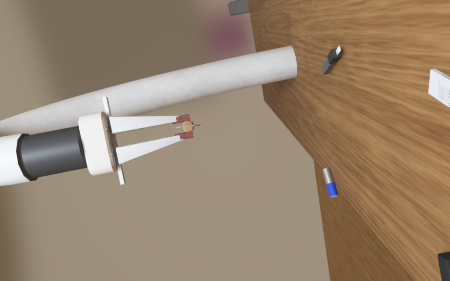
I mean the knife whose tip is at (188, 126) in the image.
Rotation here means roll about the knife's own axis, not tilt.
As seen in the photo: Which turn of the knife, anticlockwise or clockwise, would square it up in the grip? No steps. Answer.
anticlockwise
